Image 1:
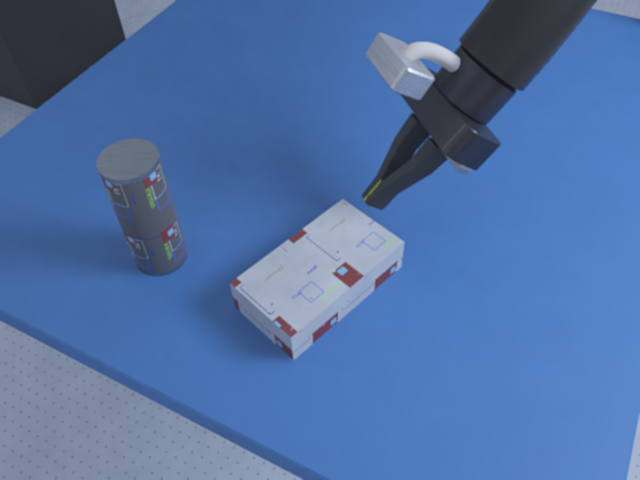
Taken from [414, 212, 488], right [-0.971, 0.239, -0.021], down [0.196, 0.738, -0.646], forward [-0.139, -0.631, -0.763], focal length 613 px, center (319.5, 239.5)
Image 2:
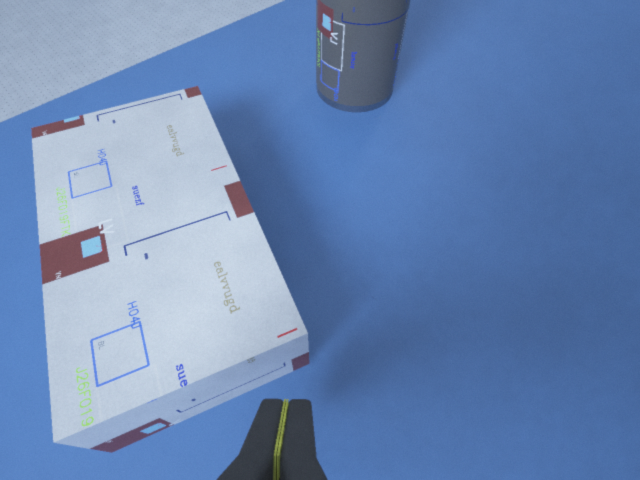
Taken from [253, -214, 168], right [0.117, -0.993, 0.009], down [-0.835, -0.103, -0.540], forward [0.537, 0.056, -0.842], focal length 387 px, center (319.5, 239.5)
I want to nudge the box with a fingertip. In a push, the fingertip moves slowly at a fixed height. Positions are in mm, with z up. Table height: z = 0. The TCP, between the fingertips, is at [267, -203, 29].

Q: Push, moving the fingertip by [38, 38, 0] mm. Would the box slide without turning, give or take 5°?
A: Yes
